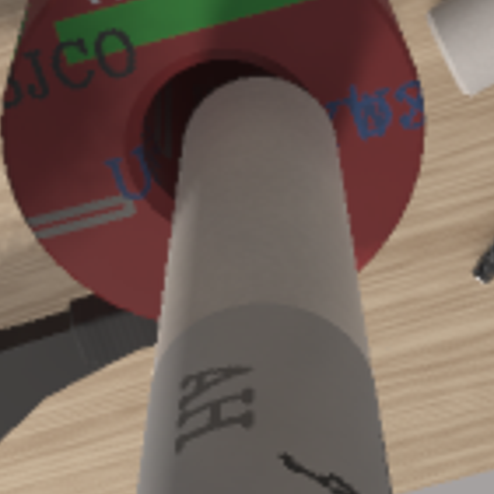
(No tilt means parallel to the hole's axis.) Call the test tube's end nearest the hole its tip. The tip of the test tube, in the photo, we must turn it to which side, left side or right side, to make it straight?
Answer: left
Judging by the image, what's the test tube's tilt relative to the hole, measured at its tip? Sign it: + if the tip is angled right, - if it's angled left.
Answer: 2°
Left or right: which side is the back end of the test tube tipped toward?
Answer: Left
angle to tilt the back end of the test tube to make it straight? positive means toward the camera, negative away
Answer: -5°
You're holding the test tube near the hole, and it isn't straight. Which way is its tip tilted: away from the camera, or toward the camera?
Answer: away
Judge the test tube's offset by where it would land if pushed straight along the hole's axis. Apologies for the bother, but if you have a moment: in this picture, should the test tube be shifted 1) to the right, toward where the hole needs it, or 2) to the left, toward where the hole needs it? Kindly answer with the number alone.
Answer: 2
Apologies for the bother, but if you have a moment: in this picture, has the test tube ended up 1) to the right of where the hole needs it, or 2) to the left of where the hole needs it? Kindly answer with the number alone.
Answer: 1
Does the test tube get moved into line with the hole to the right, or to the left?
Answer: left
